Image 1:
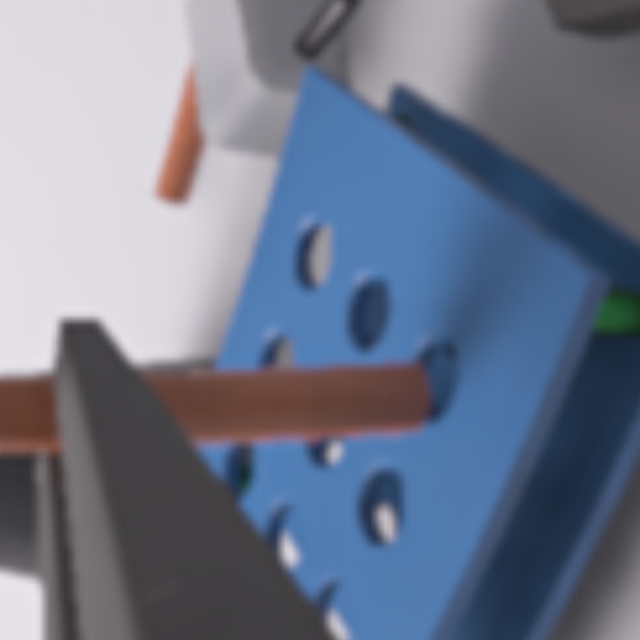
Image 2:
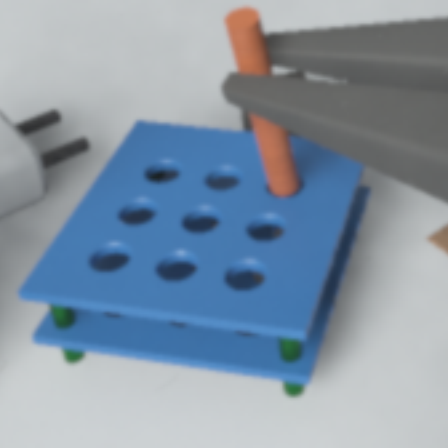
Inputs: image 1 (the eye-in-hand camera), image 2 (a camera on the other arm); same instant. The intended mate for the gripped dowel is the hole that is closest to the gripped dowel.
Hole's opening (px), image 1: [431, 379]
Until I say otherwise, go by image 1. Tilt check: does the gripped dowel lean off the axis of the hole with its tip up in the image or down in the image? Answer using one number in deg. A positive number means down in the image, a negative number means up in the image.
-6
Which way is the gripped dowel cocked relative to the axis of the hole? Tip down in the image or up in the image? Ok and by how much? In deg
Up, 6 degrees
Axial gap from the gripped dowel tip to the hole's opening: 1.9 mm
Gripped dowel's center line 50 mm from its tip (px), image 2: [242, 22]
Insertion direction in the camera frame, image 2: [0.01, 0.83, 0.56]
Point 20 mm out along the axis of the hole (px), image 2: [279, 118]
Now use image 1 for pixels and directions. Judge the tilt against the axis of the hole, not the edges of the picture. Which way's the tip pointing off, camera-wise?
Toward the camera.
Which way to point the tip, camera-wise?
Away from the camera.
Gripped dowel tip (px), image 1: [413, 396]
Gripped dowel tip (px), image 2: [284, 184]
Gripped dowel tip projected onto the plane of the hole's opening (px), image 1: [428, 397]
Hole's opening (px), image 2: [284, 185]
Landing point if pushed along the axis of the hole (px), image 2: [285, 190]
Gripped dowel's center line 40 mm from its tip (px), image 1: [42, 412]
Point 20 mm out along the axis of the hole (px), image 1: [269, 366]
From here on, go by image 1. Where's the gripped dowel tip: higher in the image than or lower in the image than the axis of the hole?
Lower
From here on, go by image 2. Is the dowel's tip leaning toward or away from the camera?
It's leaning away from the camera.
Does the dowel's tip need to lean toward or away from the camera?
It needs to lean toward the camera.
